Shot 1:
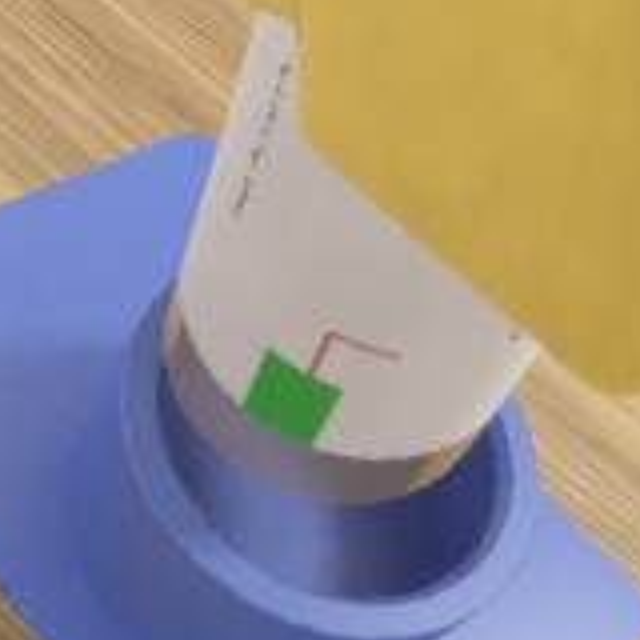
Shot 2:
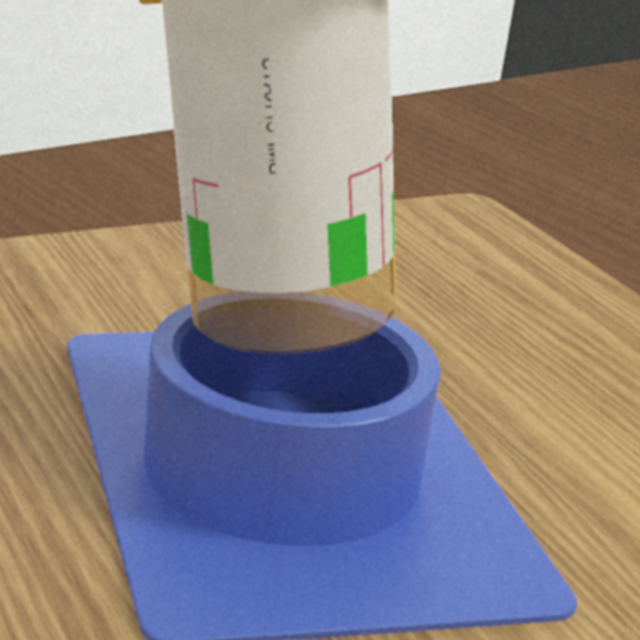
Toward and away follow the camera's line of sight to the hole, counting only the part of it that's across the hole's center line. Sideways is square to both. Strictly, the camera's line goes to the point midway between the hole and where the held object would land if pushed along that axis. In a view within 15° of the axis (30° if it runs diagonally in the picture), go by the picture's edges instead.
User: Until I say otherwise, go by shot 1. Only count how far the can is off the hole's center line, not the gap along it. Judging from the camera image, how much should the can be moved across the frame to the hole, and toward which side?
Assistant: 9 mm toward the right

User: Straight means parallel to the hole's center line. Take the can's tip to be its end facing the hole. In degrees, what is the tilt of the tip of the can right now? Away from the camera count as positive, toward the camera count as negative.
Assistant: +7°

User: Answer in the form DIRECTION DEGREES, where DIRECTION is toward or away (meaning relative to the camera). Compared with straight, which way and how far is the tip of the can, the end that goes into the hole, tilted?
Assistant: away 7

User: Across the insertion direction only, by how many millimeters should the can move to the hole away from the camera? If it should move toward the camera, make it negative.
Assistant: -4 mm

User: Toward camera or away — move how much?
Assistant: 4 mm toward the camera.

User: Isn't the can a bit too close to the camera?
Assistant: No

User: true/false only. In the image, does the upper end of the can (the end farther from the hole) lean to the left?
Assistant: true

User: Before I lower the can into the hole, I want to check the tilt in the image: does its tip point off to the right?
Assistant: Yes

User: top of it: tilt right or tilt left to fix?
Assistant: right
